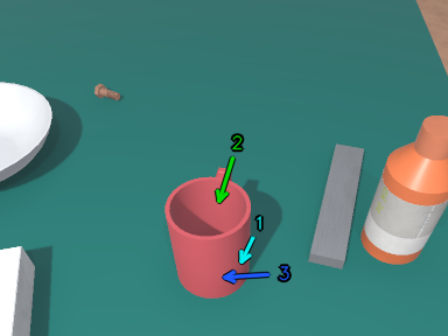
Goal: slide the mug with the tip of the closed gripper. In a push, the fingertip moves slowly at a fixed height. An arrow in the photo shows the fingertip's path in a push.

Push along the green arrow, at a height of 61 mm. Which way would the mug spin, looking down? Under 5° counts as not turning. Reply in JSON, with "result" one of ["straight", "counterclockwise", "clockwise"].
{"result": "straight"}
